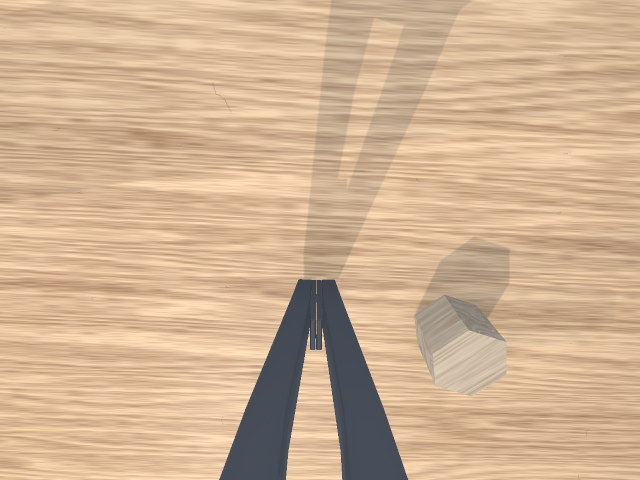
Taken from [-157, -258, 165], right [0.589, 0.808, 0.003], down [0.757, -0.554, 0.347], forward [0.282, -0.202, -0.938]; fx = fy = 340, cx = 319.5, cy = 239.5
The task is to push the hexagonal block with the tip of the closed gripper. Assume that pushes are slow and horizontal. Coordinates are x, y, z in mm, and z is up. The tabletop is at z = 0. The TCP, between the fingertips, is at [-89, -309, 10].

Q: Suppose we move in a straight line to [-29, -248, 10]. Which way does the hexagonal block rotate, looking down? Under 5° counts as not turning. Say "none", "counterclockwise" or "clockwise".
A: clockwise
